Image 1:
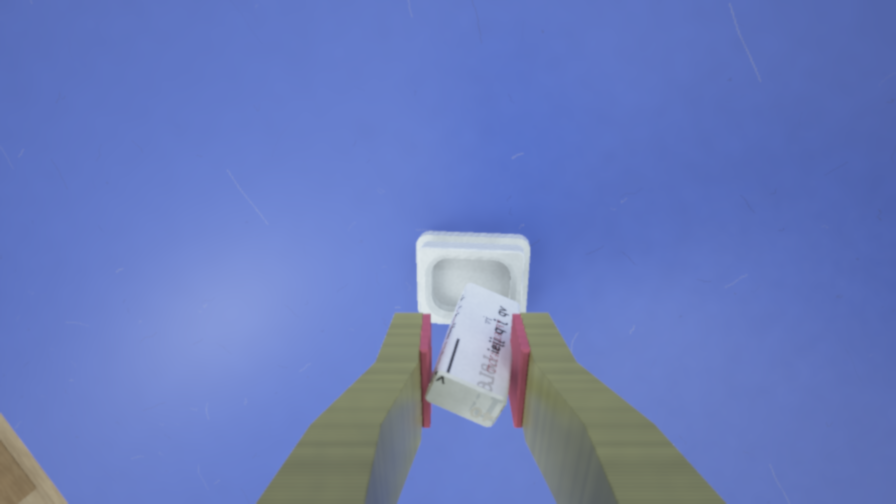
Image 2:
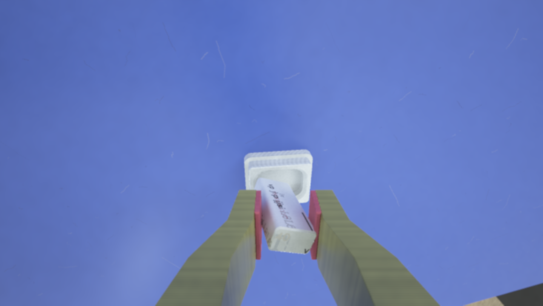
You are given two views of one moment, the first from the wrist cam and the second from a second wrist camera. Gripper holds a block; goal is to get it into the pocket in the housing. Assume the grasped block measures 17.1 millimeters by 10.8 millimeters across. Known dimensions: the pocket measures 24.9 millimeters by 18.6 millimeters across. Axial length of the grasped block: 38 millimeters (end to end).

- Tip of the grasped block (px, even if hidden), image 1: (487, 304)
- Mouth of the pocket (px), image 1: (470, 289)
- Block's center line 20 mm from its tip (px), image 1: (477, 348)
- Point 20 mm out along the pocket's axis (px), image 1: (464, 320)
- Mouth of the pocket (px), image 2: (280, 186)
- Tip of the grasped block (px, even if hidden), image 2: (270, 189)
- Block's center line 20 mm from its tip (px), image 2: (280, 212)
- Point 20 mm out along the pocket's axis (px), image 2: (287, 214)
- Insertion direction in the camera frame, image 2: [-0.13, -0.51, 0.85]
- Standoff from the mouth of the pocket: 5 mm
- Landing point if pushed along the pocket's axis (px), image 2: (269, 183)
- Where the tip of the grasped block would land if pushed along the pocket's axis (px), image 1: (488, 298)
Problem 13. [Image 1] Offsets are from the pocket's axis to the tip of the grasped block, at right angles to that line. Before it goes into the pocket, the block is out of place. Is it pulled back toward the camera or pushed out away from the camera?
Pushed out
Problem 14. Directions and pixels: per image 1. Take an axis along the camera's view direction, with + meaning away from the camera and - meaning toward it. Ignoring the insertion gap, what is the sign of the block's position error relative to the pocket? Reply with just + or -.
+
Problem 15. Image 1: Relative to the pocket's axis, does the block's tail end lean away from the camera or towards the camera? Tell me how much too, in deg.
9° away
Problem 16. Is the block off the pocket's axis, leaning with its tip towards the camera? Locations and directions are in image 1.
Yes
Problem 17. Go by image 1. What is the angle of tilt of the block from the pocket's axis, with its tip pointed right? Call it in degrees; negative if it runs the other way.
5
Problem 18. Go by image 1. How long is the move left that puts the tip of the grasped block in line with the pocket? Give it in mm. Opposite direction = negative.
6
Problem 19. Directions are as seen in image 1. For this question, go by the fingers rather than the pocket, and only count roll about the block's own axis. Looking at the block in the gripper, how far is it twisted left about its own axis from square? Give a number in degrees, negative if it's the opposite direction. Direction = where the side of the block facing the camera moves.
-19
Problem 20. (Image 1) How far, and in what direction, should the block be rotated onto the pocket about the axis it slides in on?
21 degrees counterclockwise
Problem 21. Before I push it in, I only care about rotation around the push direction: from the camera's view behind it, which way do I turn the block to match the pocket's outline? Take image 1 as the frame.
Counterclockwise
